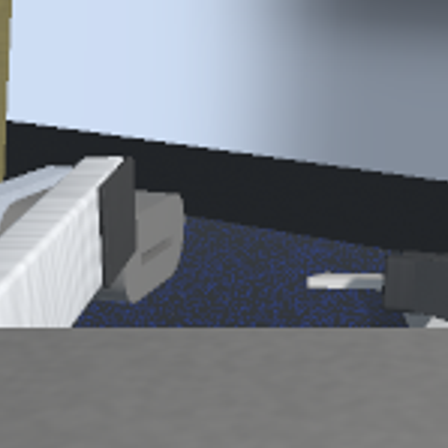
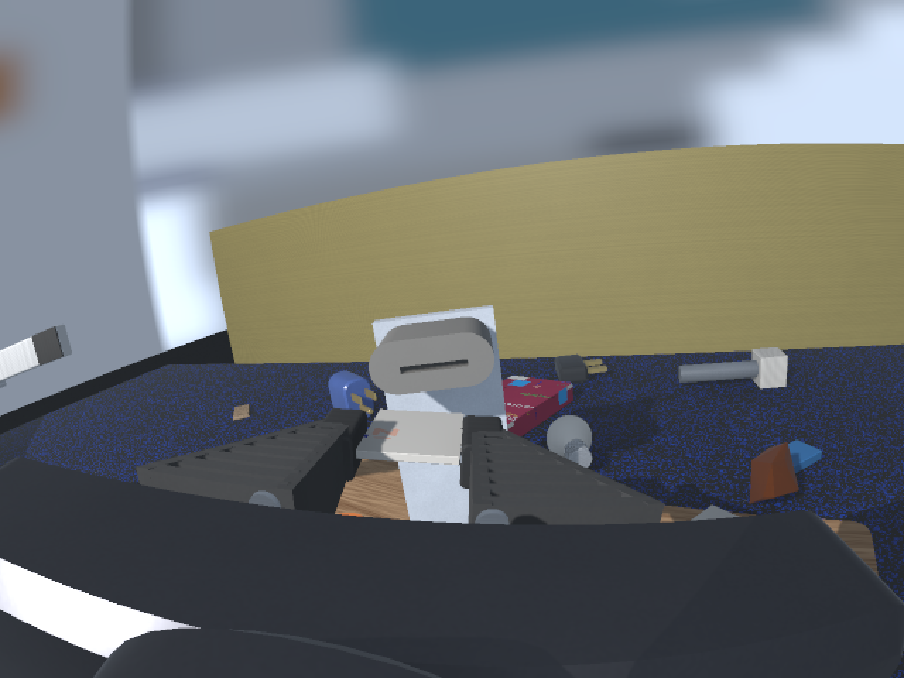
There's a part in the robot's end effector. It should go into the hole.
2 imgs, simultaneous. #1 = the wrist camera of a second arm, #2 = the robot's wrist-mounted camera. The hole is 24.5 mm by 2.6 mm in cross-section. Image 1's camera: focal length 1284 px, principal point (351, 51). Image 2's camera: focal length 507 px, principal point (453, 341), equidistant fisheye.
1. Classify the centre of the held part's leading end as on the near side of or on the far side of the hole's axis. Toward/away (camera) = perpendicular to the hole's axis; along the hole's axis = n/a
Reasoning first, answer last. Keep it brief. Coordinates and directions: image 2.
Image 2: leading end at (421, 414), hole at (433, 366)
Image 1: leading end at (317, 279), hole at (157, 249)
Let g be the gap along the axis, d the offset away from image 2's camera, and s the offset to the right in image 2
s ≈ 0.1 mm
In image 2 it looks 14.2 mm out along the axis: 0.29 g + 0.96 d = 14.2
In image 1 it looks 35.9 mm out along the axis: 0.96 g - 0.05 d + 0.27 s = 35.9
Solving: g = 37.5 mm, d = 3.4 mm
Answer: Far side

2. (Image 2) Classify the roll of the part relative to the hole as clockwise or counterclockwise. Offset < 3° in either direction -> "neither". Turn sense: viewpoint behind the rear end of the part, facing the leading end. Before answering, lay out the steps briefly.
Across its leading end, its midline runs from (380, 412) to (463, 416)
Matched to the hole, that would run from (381, 419) to (463, 410)
So it's rolled about 10° clockwise
Answer: Clockwise

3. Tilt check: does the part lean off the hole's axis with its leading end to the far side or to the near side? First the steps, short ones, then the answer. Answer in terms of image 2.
Leading end at (421, 414)
30 mm back along its center line: (408, 454)
If it were straight, that would be at (409, 462)
The difference has a component of 6.9 px to the near side
At about 3.8 px/mm, that's 6.9 / 3.8 = 1.8 mm
Its rear end leans asin(1.8 / 30) = 3° that way, so its leading end points to the far side
Answer: Far side
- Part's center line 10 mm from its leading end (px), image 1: (361, 281)
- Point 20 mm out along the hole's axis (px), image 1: (242, 257)
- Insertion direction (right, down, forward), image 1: [-0.99, -0.07, 0.14]
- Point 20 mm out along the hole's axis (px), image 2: (429, 384)
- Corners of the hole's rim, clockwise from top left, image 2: (399, 367), (467, 359), (468, 366), (400, 374)
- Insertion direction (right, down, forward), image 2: [0.04, -0.23, 0.97]
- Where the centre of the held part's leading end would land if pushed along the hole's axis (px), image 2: (431, 375)
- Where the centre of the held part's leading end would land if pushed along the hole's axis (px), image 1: (155, 264)

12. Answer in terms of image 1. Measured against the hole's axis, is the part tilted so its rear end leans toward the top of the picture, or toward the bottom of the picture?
Up

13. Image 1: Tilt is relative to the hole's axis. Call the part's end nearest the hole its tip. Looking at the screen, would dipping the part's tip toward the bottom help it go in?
No
